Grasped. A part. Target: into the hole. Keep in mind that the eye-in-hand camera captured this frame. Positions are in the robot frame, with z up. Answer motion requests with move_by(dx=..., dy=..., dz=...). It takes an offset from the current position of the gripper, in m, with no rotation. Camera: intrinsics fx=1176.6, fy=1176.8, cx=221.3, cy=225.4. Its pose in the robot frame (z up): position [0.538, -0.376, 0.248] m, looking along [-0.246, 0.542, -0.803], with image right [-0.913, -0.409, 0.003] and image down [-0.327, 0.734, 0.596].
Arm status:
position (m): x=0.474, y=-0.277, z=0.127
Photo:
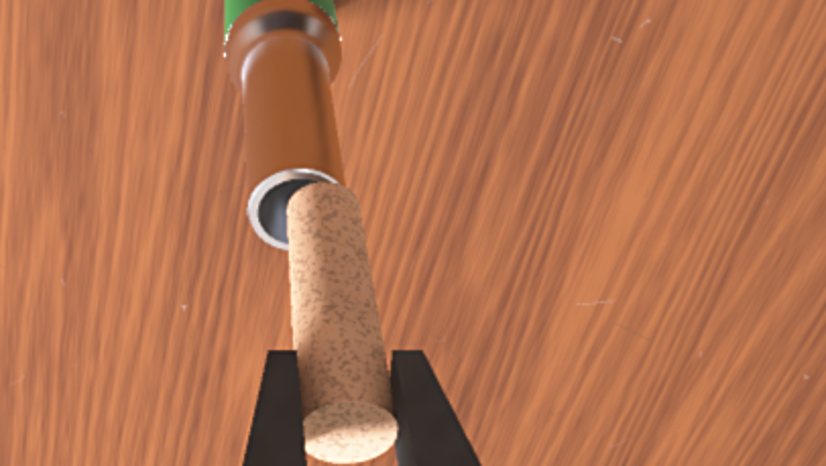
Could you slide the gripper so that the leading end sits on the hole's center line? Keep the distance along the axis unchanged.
move_by(dx=0.003, dy=0.004, dz=0.000)
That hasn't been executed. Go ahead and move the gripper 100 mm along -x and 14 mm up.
move_by(dx=-0.100, dy=0.000, dz=0.014)
